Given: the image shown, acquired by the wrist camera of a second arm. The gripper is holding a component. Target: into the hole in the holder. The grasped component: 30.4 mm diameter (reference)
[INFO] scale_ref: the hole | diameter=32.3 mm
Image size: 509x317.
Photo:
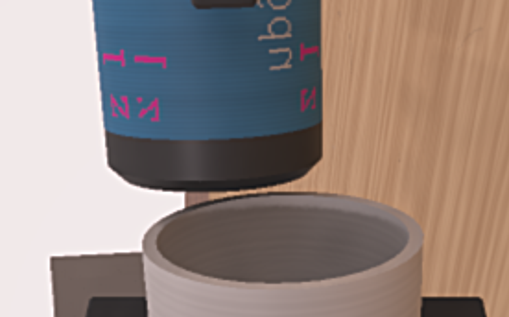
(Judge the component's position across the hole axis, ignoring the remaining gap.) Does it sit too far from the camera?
Yes.

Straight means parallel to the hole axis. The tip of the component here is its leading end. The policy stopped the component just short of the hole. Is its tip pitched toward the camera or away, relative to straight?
Its tip is pitched toward the camera.

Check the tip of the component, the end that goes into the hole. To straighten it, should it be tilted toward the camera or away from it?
Away from it

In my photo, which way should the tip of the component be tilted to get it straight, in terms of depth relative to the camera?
Away from the camera

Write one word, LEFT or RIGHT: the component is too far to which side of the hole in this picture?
LEFT
